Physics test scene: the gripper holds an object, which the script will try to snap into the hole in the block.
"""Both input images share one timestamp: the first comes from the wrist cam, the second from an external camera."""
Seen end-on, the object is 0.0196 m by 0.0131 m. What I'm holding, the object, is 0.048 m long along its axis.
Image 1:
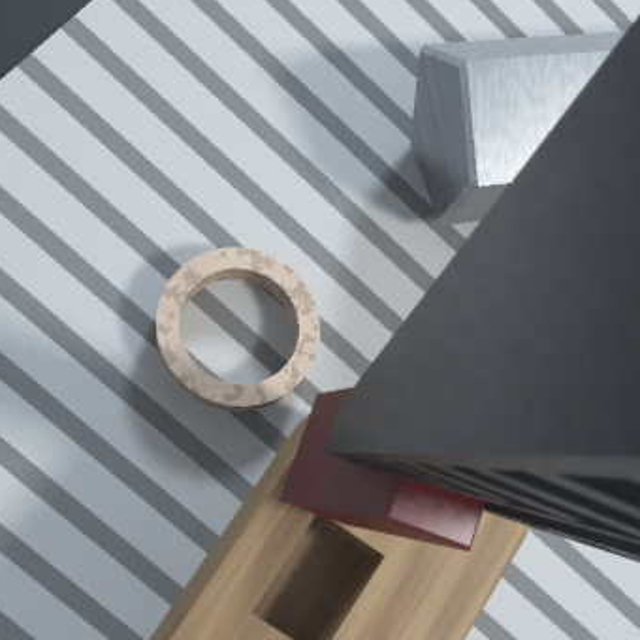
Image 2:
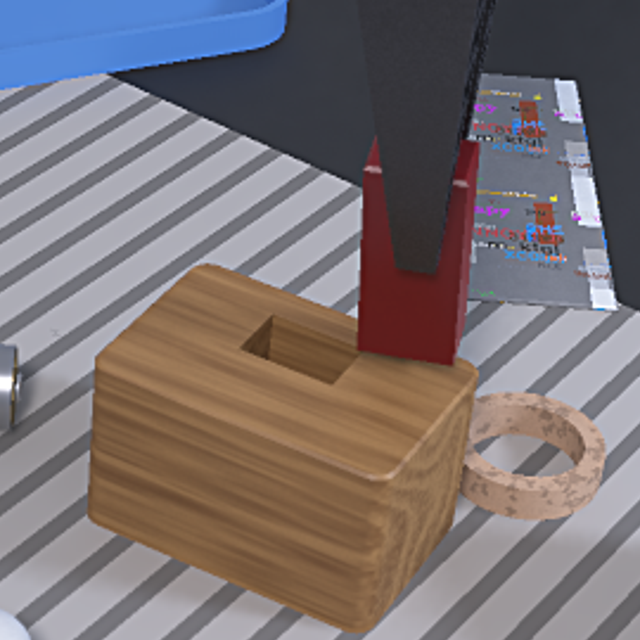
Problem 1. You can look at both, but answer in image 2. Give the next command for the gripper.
Swing the object's back end 4° to the right and 9° further from the camera, pivoting on its tip. Twist it 15° clockwise, as seen from its back end. Shift the object 21 mm to the left and 3 mm nearer to the camera. Then push it straight in.
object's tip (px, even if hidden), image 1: [331, 459]
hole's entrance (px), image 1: [319, 583]
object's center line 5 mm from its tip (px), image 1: [340, 460]
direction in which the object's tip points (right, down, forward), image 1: [-0.40, 0.00, 0.91]
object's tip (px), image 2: [411, 338]
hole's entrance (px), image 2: [302, 349]
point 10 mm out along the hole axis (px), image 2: [306, 308]
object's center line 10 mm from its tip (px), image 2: [413, 301]
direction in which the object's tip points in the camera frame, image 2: [-0.01, 0.70, 0.71]
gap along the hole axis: 4 mm
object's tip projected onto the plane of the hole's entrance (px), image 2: [408, 354]
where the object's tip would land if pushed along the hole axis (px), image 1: [326, 462]
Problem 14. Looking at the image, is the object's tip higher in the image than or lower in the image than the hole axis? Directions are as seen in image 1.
higher
